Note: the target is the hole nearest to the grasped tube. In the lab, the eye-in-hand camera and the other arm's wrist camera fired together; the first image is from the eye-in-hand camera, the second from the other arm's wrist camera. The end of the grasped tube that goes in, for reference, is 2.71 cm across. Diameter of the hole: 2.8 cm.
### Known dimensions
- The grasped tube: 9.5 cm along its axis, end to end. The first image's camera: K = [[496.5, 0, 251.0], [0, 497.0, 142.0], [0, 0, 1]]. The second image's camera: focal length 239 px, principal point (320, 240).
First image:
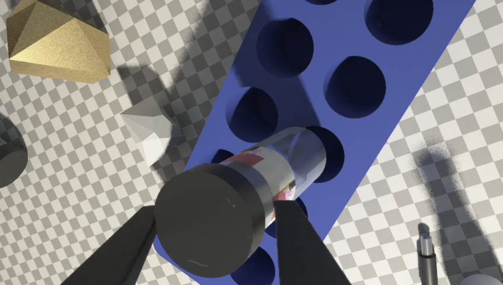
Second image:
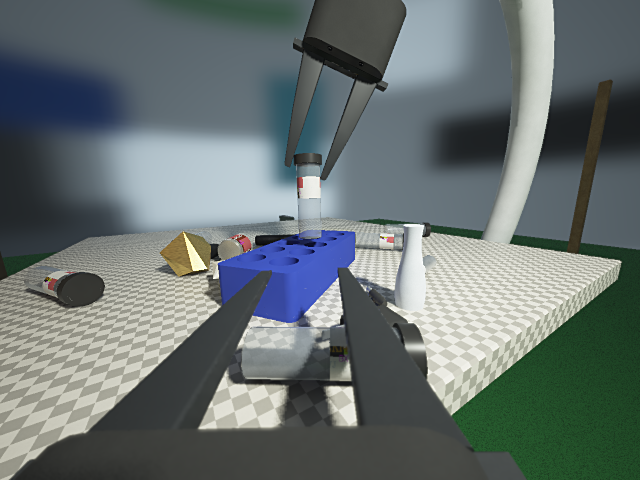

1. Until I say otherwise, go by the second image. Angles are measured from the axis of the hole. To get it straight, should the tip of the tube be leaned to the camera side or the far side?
Lean it 2° to the far side.

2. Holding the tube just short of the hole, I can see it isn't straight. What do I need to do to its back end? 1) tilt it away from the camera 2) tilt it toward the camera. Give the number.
2

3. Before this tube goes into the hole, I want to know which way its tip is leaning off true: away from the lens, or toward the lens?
Toward the lens

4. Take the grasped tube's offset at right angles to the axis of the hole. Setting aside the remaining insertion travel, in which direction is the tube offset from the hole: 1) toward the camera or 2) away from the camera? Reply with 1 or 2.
2

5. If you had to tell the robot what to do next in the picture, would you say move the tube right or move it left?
I'd say move it right.

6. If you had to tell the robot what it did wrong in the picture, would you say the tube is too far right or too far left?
I'd say it's too far left.
